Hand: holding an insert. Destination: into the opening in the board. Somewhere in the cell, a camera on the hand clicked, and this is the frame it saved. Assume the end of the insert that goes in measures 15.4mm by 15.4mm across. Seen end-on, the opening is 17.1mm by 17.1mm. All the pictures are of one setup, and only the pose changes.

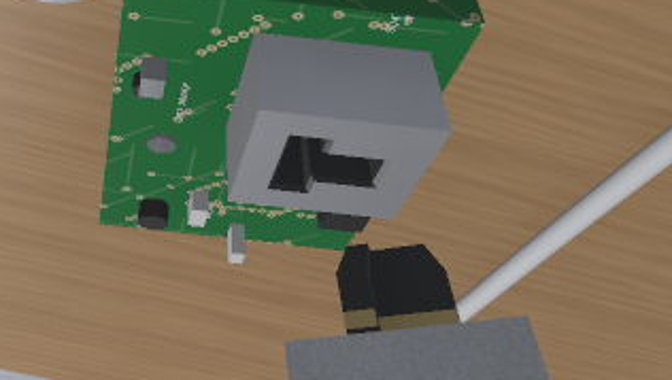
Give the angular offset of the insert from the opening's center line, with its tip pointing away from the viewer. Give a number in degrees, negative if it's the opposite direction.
-4

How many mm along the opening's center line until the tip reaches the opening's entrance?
14.3 mm

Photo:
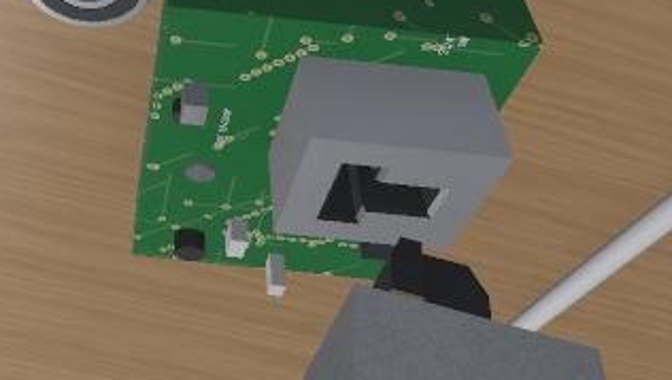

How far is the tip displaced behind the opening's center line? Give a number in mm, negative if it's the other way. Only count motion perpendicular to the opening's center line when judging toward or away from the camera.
3.6

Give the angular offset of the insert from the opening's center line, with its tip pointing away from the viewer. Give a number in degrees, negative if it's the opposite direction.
5

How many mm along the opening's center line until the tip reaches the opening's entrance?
9.0 mm

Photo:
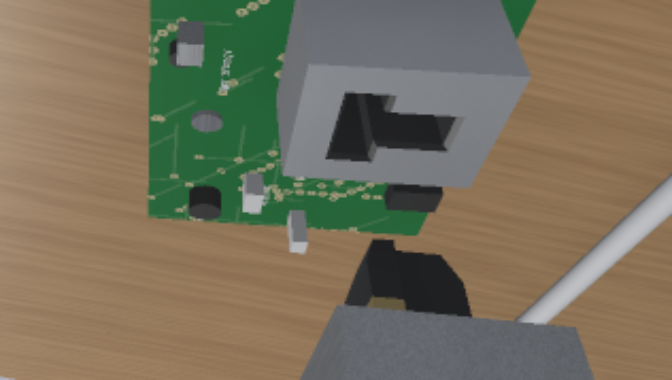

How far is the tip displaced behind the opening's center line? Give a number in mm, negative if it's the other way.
17.0

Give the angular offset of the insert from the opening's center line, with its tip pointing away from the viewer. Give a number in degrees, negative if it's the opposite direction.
0

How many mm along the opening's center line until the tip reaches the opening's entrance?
11.4 mm

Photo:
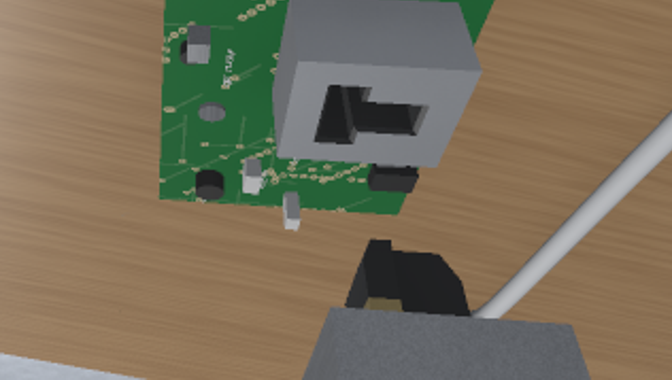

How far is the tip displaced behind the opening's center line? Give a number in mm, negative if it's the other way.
0.0

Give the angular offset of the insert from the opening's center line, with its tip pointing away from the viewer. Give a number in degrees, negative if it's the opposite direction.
0

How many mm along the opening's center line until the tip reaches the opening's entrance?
24.8 mm
